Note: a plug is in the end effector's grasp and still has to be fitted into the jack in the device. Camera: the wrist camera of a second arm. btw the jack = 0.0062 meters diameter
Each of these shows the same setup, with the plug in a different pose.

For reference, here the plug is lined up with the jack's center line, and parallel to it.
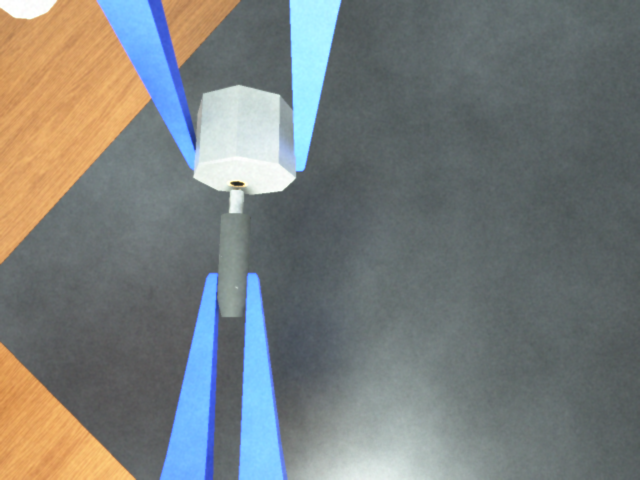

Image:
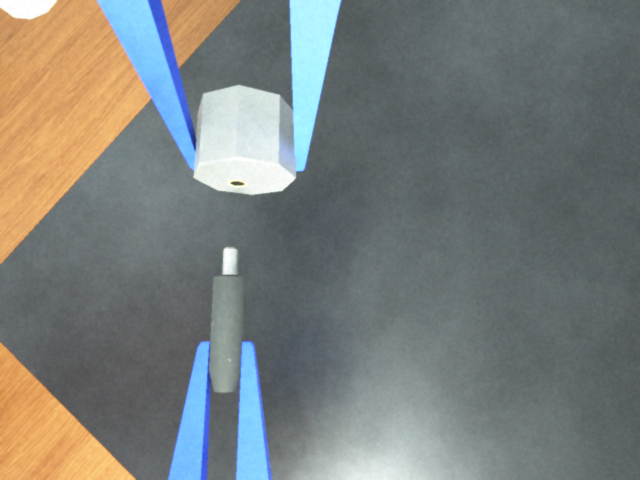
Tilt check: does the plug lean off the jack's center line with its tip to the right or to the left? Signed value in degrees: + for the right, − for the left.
0.0
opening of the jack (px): [237, 183]

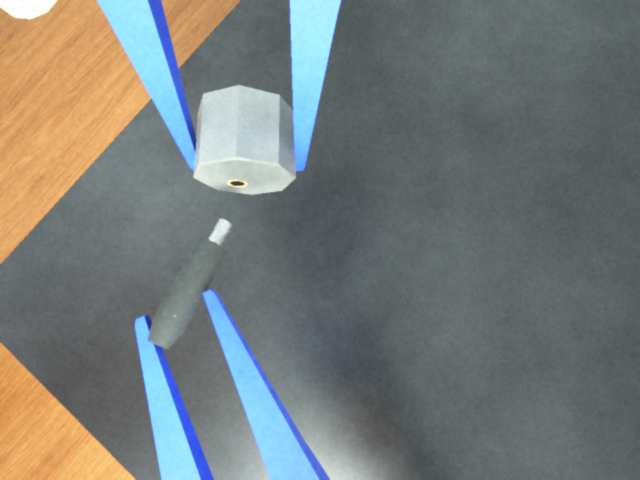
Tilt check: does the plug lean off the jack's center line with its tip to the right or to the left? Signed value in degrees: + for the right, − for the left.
24.8
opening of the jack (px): [237, 183]

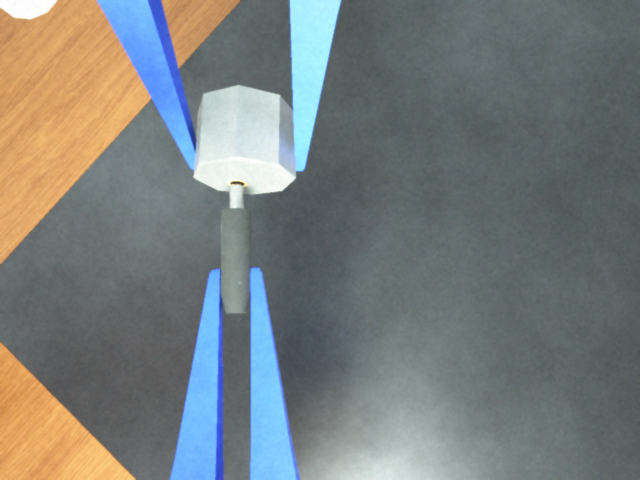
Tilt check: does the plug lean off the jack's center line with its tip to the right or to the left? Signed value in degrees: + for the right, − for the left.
-2.2
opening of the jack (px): [237, 183]

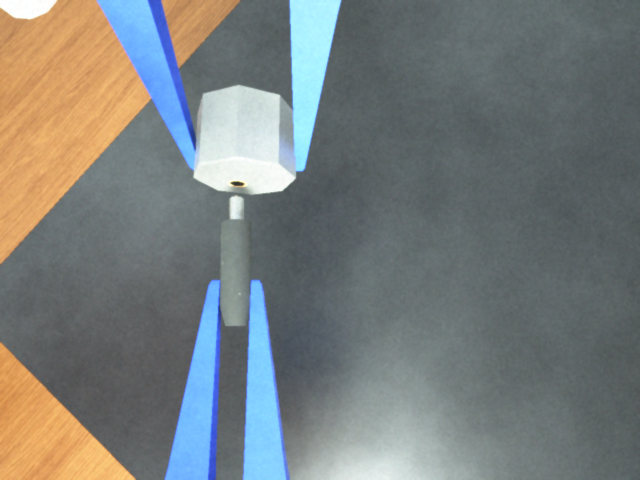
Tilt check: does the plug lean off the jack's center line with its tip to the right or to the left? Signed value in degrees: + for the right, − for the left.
-1.7
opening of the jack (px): [237, 183]

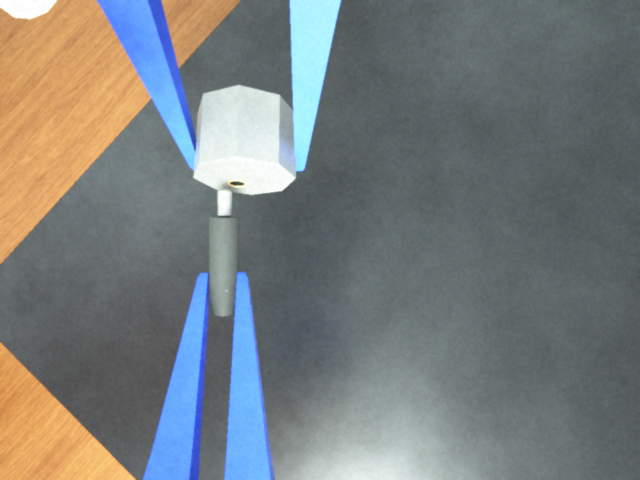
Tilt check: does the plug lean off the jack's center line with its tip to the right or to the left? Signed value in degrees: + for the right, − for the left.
-1.8
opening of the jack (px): [237, 183]

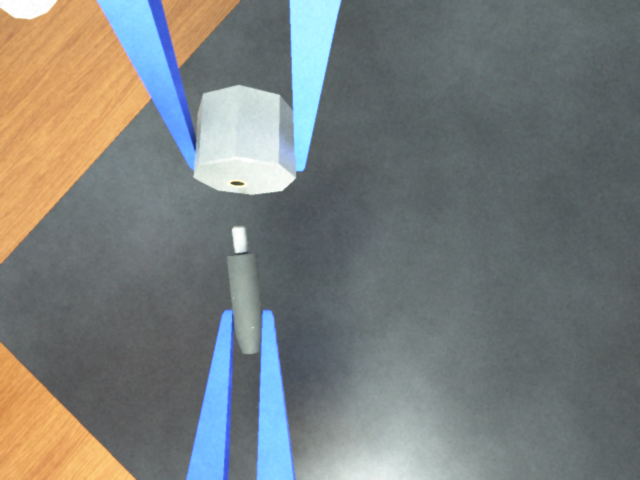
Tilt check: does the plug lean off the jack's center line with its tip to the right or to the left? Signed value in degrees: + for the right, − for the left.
-8.0
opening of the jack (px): [237, 183]

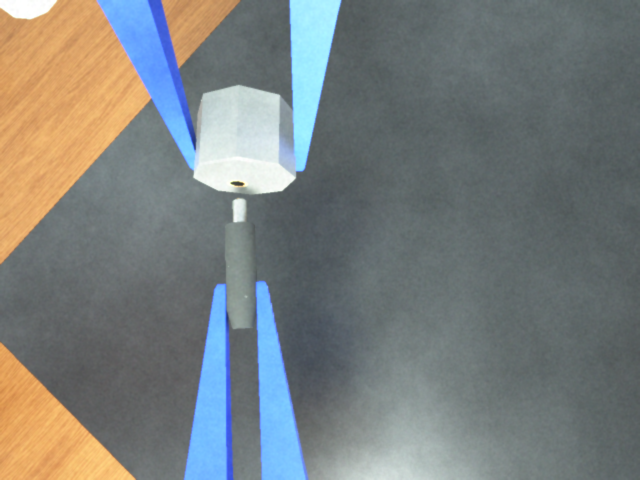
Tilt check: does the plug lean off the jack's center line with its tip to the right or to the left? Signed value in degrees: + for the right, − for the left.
-3.4
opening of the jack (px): [237, 183]
